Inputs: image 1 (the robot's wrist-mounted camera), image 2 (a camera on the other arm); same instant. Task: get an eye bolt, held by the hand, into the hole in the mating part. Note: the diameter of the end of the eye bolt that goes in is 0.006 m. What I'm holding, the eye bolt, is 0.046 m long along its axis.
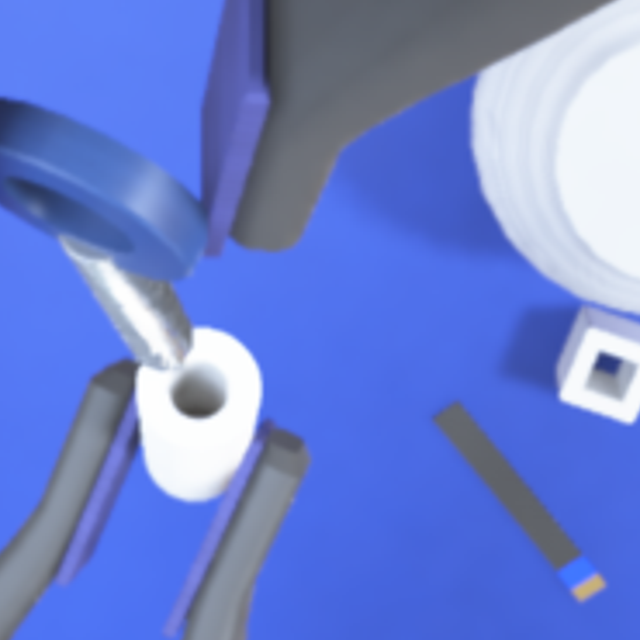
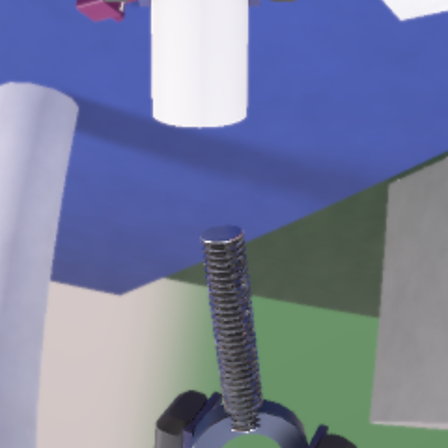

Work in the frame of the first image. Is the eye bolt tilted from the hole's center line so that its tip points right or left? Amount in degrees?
right, 8°
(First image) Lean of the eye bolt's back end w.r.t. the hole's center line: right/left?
left
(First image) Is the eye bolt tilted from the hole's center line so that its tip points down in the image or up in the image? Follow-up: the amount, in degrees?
0°
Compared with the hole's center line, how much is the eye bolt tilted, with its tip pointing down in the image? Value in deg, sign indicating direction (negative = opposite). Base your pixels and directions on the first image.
0
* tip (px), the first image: x=164, y=342
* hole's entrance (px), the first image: x=198, y=388
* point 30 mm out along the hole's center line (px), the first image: x=202, y=296
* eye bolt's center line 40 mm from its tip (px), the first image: x=70, y=175
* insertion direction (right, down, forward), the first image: [0.05, 0.21, 0.98]
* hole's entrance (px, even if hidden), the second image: x=199, y=113
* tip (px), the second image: x=221, y=232
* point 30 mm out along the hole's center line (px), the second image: x=199, y=315
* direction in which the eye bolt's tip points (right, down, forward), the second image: [-0.12, -0.97, -0.22]
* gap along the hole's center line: 16.3 mm
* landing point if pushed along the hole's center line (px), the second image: x=222, y=116
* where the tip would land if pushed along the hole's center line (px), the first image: x=166, y=387
